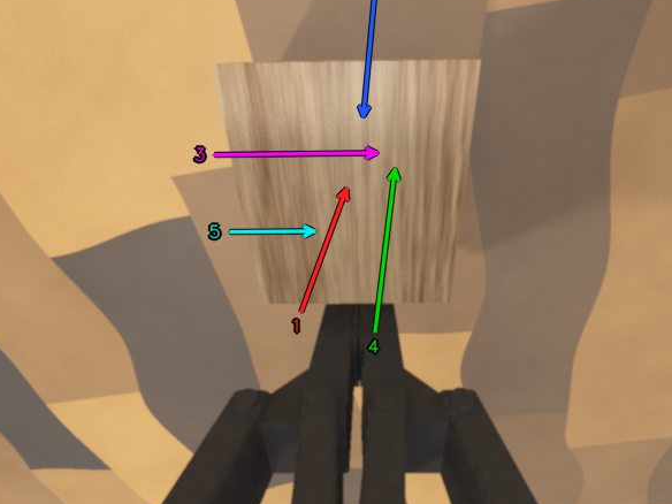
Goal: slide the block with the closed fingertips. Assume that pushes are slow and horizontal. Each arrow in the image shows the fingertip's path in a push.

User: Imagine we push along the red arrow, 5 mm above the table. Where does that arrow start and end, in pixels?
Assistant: From [301, 311] to [346, 189]

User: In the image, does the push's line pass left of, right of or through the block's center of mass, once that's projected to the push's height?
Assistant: Through it

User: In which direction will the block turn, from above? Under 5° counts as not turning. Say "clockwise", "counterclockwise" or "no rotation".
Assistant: no rotation
